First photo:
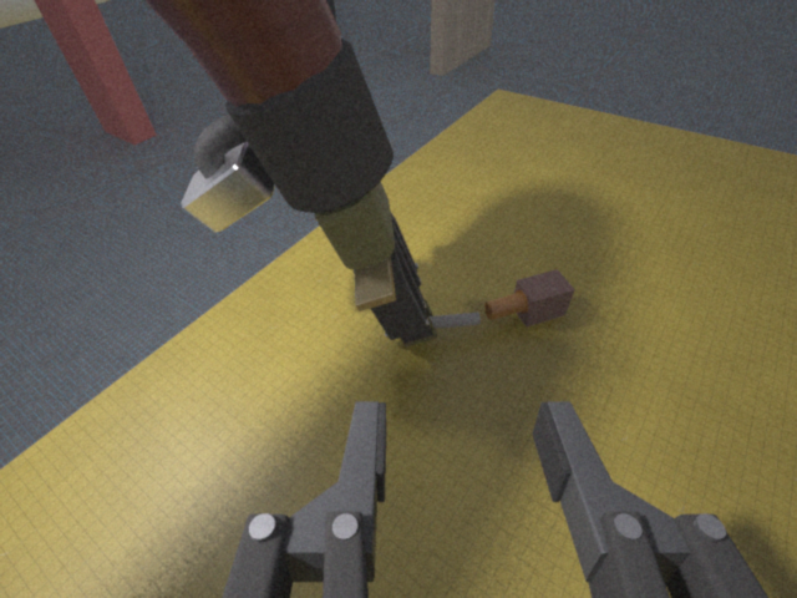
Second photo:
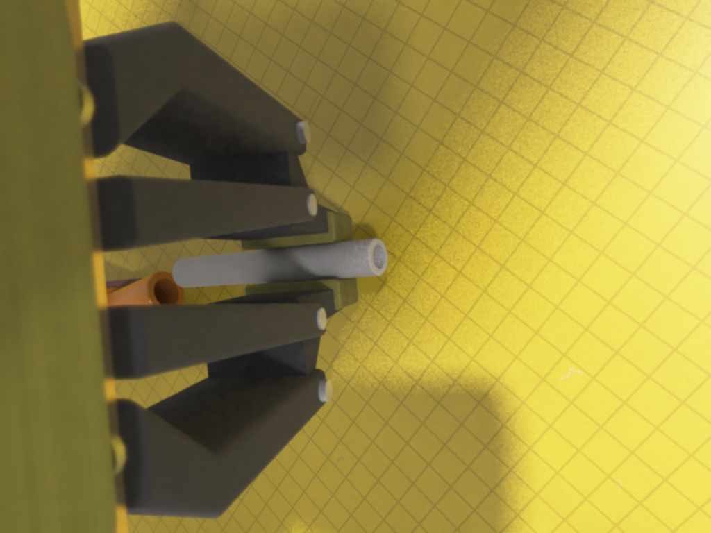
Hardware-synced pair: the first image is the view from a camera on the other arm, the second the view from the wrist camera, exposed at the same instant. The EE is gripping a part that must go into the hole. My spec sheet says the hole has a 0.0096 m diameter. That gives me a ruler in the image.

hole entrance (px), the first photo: (488, 311)
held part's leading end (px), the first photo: (478, 318)
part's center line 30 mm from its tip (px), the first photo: (439, 322)
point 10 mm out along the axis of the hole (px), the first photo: (476, 314)
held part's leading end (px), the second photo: (184, 272)
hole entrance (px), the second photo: (166, 292)
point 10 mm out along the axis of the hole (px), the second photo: (186, 284)
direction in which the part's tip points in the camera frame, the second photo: [-0.84, 0.06, 0.54]
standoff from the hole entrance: 9.9 mm
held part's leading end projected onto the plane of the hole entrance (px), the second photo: (164, 281)
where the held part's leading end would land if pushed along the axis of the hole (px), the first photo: (490, 315)
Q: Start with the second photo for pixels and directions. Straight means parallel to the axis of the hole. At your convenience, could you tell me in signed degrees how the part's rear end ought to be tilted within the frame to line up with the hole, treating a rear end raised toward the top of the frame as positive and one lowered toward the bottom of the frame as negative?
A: +12°
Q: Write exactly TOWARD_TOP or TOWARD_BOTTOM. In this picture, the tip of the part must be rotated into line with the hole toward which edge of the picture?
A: TOWARD_BOTTOM
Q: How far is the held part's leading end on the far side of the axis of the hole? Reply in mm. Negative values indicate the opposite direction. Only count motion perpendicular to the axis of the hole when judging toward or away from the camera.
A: 1.3
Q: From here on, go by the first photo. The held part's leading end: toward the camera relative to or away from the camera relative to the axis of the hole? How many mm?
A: toward, 2.0 mm
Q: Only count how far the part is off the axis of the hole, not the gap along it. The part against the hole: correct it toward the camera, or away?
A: away
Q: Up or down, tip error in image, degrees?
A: Down 11°
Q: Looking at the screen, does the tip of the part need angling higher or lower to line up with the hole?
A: Higher
